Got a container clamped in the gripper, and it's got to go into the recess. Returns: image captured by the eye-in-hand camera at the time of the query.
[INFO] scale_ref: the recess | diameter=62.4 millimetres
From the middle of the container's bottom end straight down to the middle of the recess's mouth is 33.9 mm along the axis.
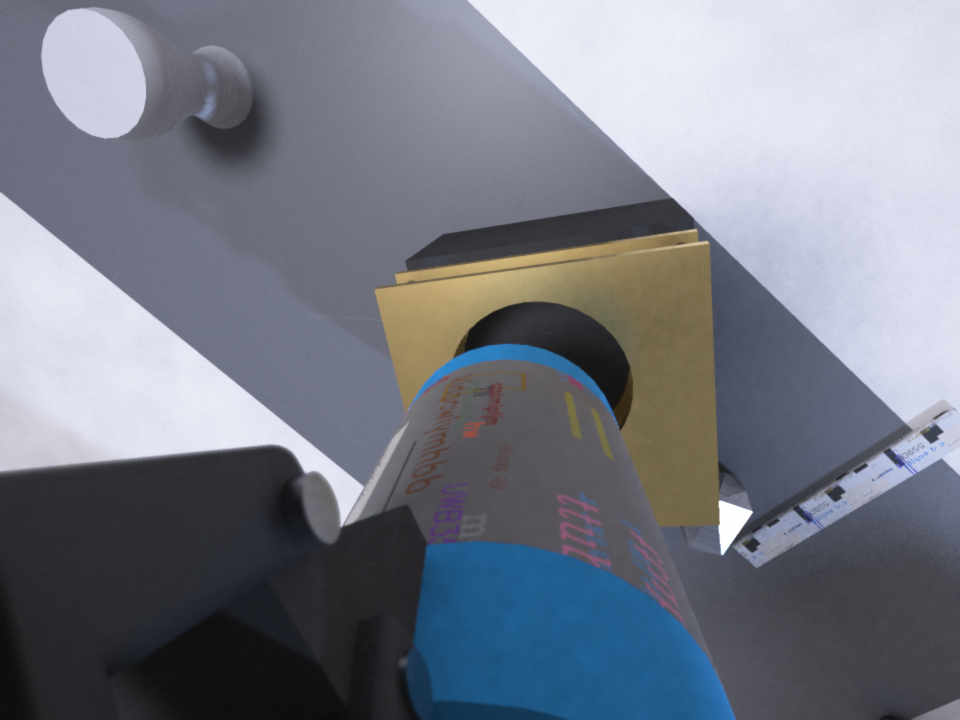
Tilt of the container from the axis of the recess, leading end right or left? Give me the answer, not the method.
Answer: left
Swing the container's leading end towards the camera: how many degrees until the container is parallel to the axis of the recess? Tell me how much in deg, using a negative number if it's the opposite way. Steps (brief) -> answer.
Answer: Leading end at (509, 444)
50 mm back along its center line: (502, 547)
If it were straight, that would be at (476, 568)
The difference has a component of 25.1 px towards the camera
At about 3.77 px/mm, that's 25.1 / 3.77 = 6.7 mm
Its rear end leans asin(6.7 / 50) = 8° that way, so its leading end points away from the camera
So: 8
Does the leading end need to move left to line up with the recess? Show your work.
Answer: Leading end at (509, 444), recess at (538, 389)
Gap along the axis ≈ 33.9 mm
Pushed straight in, it lands at (523, 393)
Its miss has a component of 13.2 px left
Scale that way ≈ 2.95 px/mm
Offset = 13.2 / 2.95 = 4.5 mm
So: no
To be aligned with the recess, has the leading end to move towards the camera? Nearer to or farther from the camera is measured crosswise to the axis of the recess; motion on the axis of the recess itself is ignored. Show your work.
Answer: Leading end at (509, 444), recess at (538, 389)
Gap along the axis ≈ 33.9 mm
Pushed straight in, it lands at (523, 393)
Its miss has a component of 7.4 px away from the camera
Scale that way ≈ 2.64 px/mm
Offset = 7.4 / 2.64 = 2.8 mm
So: yes
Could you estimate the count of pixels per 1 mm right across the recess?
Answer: 3.0
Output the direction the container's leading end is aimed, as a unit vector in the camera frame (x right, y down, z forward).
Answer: [0.08, -0.27, 0.96]
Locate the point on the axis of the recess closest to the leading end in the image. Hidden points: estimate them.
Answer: (527, 440)
